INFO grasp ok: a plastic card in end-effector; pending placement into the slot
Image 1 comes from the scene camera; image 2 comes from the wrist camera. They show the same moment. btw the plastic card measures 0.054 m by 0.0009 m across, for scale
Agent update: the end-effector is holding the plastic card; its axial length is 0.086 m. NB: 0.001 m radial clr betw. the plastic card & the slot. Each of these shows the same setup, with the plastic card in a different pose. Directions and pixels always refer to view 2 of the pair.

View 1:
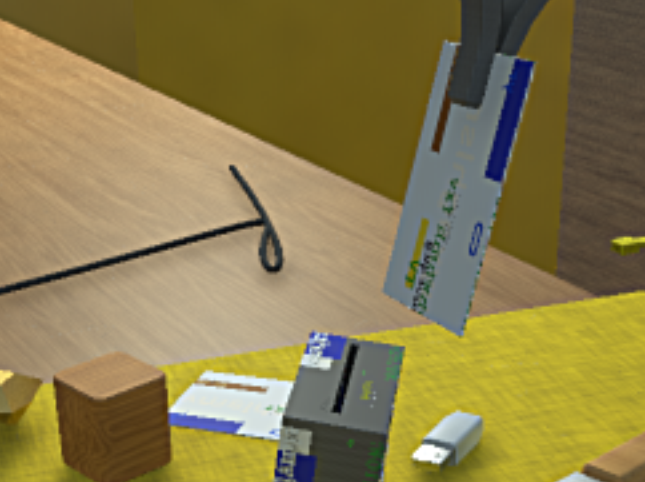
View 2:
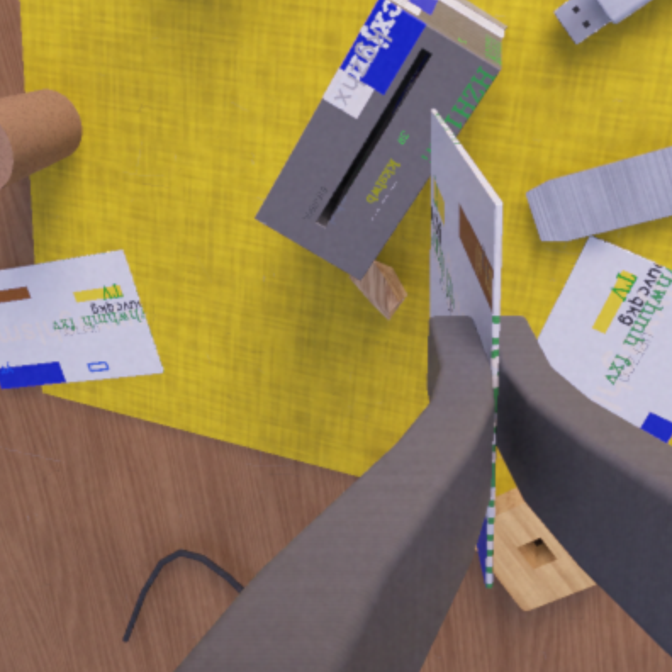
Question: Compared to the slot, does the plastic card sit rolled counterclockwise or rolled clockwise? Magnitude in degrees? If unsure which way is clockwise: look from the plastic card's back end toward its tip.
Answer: Counterclockwise, 31.2°
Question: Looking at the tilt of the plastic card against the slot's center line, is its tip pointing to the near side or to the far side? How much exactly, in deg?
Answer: Far side, 10.9°
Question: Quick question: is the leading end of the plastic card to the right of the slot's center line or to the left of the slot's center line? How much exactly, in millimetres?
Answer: Right, 20.5 mm
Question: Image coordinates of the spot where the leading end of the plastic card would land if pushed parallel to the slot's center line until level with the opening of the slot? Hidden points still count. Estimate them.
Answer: (440, 183)

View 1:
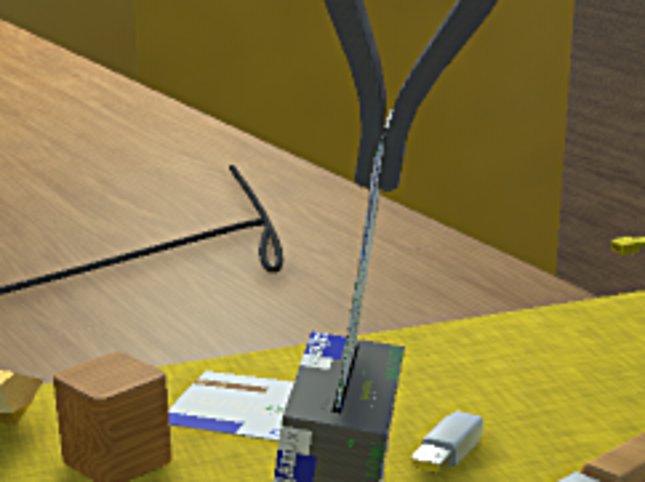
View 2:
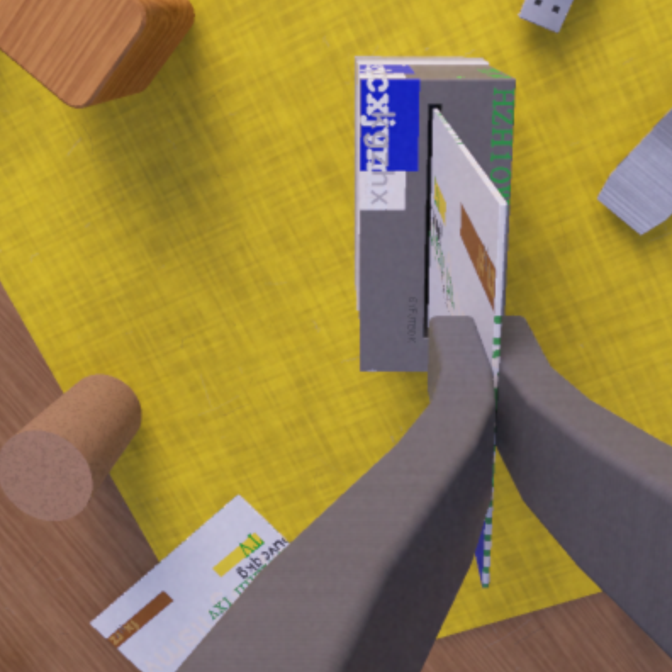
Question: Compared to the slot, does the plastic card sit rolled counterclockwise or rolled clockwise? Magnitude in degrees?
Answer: 0.0°
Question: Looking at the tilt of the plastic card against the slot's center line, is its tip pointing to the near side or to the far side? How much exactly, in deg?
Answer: 0.0°
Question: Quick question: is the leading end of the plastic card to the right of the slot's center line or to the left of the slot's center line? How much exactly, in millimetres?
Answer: 0.0 mm
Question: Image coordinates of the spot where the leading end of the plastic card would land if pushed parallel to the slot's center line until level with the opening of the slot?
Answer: (432, 225)

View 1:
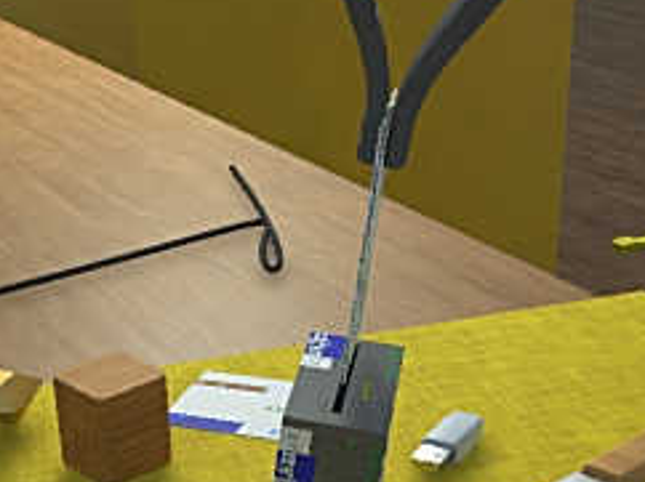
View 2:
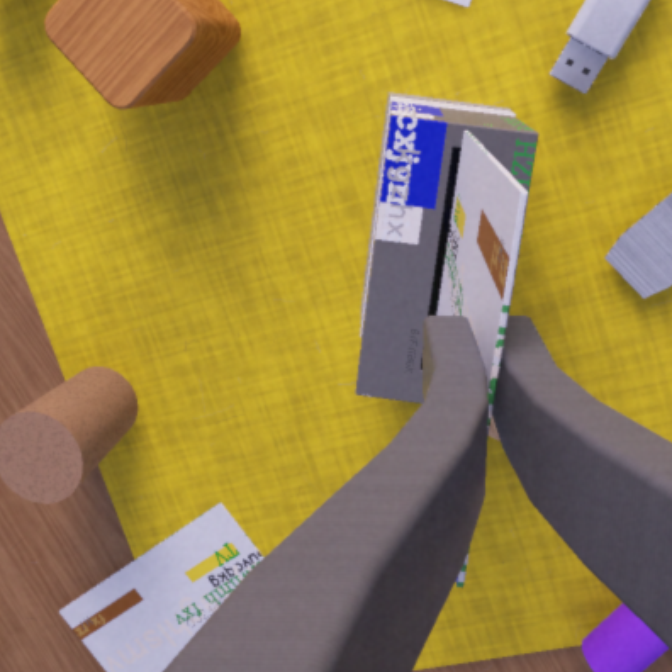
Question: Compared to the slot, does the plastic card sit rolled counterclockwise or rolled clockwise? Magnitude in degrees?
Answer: Clockwise, 0.2°
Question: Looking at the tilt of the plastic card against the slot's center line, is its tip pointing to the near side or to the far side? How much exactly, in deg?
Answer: Far side, 1.6°
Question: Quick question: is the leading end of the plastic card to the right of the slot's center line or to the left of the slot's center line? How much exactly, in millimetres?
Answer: Right, 2.4 mm
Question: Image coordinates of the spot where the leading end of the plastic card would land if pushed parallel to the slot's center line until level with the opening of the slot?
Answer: (447, 239)

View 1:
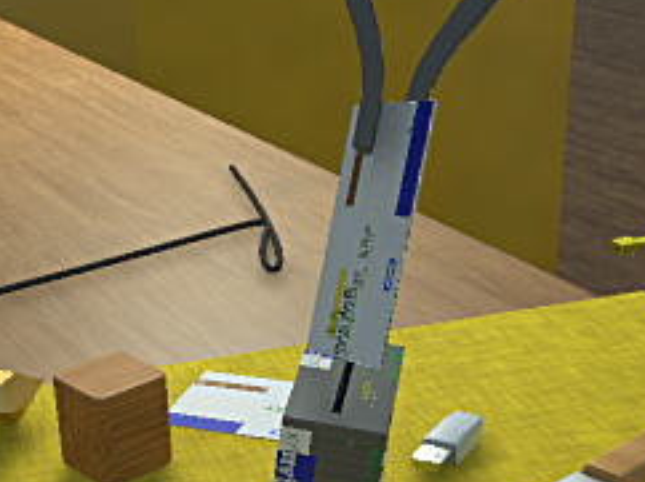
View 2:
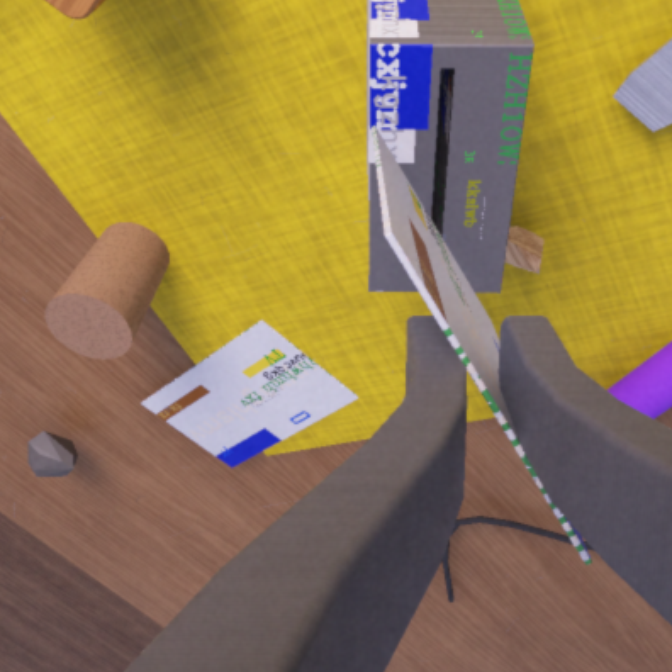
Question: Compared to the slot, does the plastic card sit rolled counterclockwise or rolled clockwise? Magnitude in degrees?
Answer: Counterclockwise, 30.8°
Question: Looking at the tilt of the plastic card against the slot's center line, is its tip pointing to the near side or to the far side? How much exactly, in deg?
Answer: Far side, 22.0°
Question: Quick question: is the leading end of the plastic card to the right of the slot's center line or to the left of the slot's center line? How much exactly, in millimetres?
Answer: Left, 2.9 mm
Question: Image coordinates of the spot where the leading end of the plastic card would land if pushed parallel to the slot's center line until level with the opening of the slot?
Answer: (430, 201)

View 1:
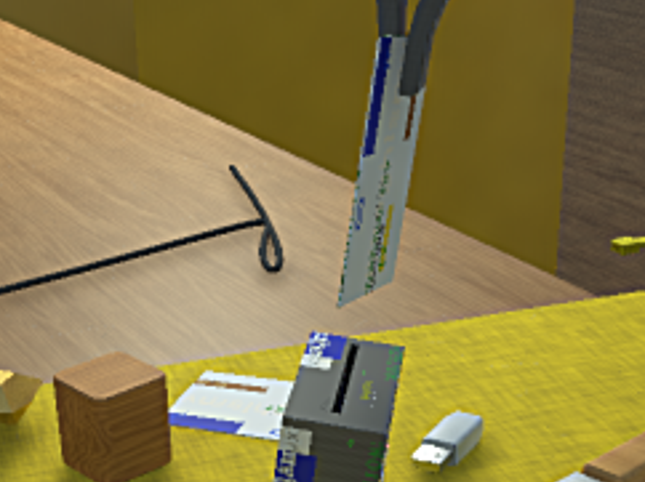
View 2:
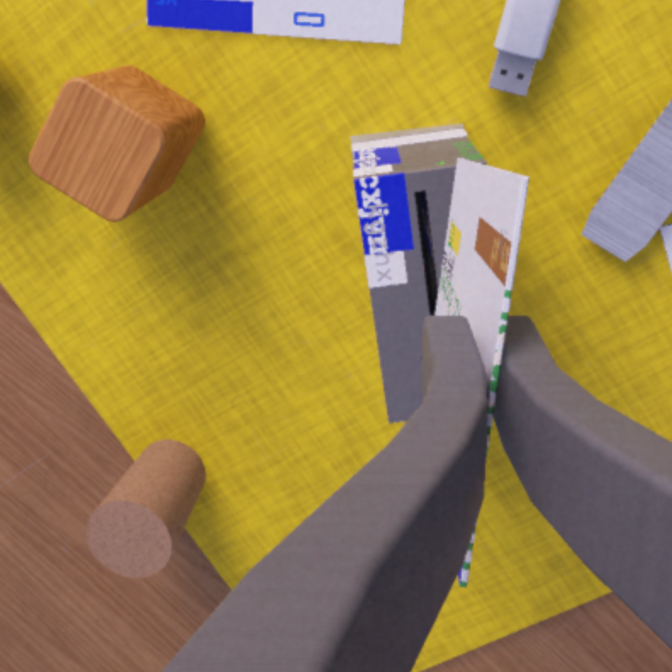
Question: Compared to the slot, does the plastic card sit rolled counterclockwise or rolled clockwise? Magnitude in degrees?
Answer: Clockwise, 15.4°
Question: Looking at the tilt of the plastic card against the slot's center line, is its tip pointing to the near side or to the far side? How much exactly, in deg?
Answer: Far side, 9.5°
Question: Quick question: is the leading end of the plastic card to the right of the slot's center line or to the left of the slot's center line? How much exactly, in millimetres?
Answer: Right, 3.7 mm
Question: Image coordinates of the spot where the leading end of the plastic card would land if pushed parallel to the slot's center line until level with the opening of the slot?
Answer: (432, 241)
